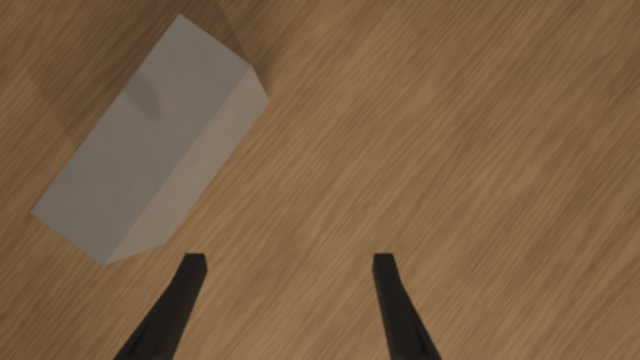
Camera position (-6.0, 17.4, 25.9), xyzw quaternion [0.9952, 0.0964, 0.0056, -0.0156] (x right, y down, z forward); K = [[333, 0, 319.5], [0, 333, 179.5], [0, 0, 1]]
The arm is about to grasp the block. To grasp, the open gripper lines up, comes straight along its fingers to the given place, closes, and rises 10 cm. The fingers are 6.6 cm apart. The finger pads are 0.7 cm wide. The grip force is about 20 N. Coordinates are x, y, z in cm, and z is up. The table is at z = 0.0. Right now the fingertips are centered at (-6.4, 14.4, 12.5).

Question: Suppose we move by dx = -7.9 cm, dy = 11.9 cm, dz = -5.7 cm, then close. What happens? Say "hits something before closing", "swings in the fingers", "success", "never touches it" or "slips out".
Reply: slips out
